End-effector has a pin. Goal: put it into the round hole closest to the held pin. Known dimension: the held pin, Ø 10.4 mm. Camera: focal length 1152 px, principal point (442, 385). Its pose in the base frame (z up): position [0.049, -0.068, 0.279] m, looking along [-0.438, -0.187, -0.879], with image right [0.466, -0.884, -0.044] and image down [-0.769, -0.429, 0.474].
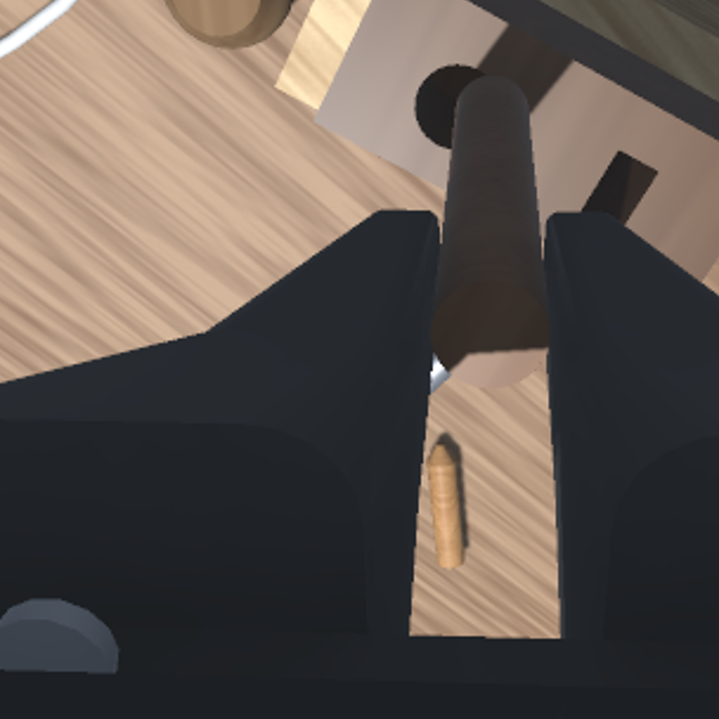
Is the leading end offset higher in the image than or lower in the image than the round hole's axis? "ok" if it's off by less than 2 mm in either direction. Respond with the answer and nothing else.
ok
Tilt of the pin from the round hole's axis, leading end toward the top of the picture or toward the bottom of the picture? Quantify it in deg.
0.0°
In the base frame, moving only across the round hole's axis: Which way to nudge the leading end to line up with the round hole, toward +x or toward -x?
-x
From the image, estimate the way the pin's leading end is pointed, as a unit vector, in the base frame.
[0.00, 0.00, -1.00]
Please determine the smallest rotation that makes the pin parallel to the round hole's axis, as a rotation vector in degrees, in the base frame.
[0, 0, 0]
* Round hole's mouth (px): (457, 108)
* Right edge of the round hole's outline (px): (500, 108)
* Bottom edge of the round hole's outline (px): (457, 150)
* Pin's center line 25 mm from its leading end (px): (491, 165)
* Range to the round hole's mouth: 17.2 cm
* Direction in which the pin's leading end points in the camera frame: [0.04, -0.47, 0.88]
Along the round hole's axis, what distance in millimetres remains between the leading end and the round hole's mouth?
Hard to tell when looking along the axis: roughly 0 to 14 mm. A side view would help.
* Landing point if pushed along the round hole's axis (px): (492, 106)
